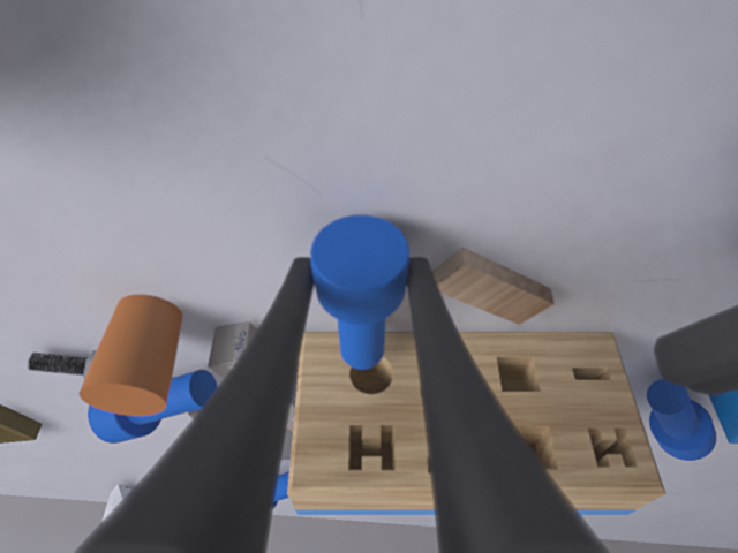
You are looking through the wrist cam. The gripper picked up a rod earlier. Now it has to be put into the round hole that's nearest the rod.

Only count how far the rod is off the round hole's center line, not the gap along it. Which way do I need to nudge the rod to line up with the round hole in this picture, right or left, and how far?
Right, 3 mm

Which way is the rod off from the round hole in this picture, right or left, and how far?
Left, 3 mm

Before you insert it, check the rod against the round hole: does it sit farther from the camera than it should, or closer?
Farther

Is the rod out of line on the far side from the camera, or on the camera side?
On the far side from the camera, 5 mm.
